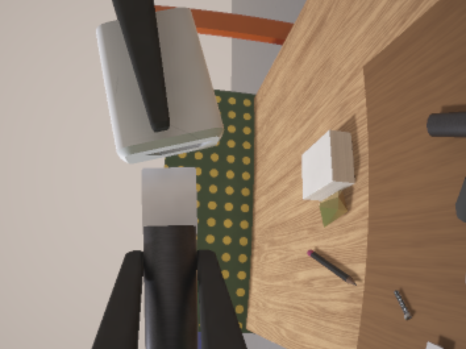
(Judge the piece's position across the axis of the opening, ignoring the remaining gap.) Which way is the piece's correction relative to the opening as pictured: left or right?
Right
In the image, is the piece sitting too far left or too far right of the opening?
Left
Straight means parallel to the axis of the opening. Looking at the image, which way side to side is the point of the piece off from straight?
Right
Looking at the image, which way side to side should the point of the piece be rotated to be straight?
Left
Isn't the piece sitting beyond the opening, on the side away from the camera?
Yes
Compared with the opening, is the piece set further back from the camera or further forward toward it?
Further back
